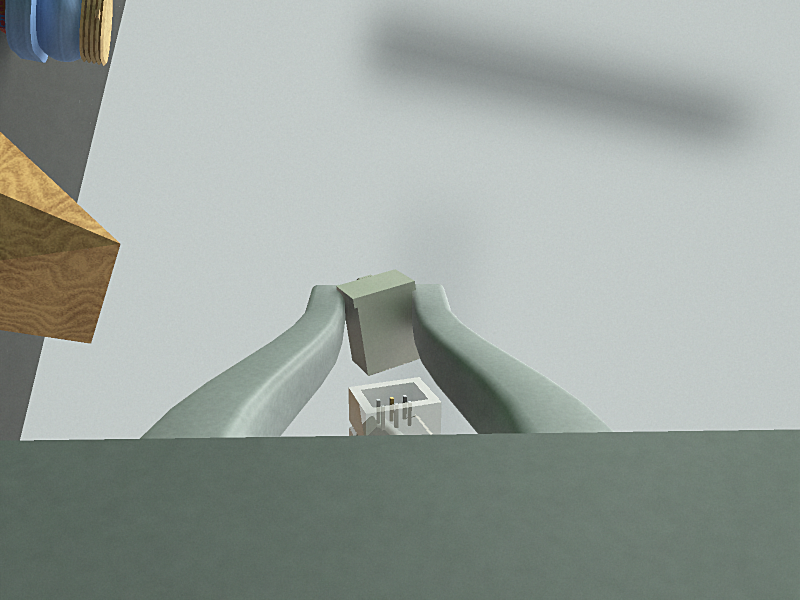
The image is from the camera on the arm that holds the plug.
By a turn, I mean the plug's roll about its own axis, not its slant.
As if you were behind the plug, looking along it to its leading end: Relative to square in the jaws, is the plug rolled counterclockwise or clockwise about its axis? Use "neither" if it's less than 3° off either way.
Counterclockwise
